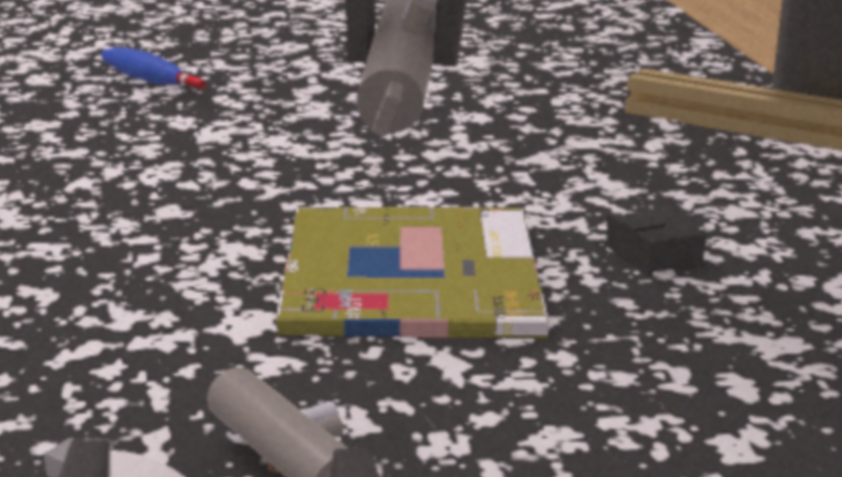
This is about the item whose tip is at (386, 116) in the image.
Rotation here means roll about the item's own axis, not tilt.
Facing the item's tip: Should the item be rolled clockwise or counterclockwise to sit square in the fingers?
counterclockwise
